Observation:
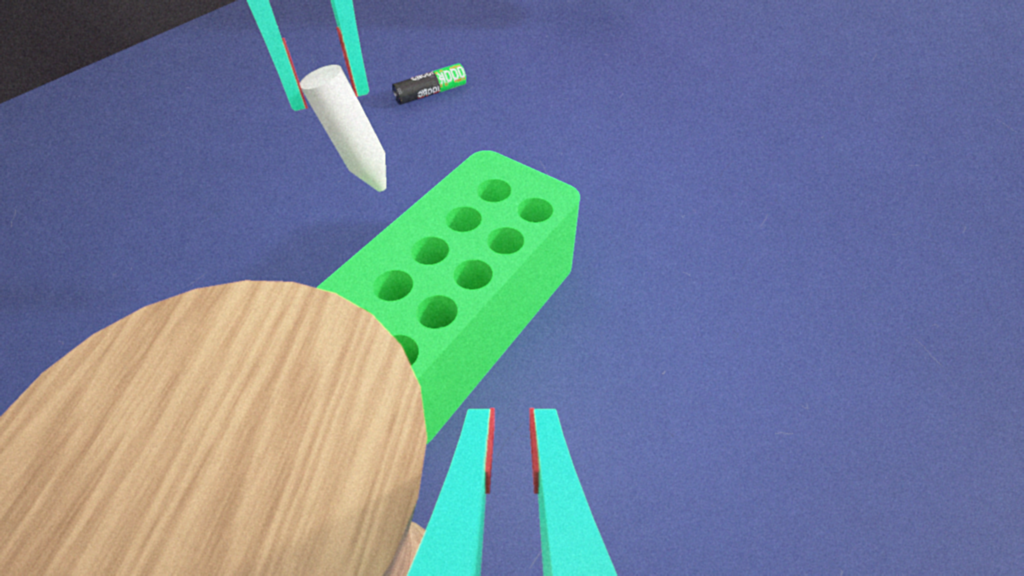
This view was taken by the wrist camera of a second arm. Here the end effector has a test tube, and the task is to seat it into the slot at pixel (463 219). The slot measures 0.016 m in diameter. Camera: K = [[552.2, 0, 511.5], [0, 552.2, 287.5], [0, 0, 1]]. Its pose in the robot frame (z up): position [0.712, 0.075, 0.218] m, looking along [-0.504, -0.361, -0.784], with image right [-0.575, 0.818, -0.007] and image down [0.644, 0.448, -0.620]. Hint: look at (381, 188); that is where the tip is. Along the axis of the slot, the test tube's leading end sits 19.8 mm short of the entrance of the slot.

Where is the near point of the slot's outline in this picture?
(466, 231)

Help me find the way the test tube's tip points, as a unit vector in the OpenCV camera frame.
[0.26, 0.66, 0.71]

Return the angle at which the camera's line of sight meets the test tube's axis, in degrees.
60

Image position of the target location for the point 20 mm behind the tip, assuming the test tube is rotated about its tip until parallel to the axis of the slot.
(371, 147)

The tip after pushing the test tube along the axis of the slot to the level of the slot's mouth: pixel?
(390, 223)

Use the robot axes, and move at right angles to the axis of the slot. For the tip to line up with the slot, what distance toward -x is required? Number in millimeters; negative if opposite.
+20

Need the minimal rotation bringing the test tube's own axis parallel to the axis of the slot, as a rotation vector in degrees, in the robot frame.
[-15, -5, 0]

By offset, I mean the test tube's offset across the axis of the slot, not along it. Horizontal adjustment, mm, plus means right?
31 mm

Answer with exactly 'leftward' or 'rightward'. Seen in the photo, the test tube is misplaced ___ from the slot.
leftward

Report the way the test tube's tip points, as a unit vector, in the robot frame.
[-0.09, 0.25, -0.96]

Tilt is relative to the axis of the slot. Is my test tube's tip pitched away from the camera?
No.

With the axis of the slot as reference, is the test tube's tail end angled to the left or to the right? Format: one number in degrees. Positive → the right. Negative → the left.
-14

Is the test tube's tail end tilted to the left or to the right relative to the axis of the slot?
Left
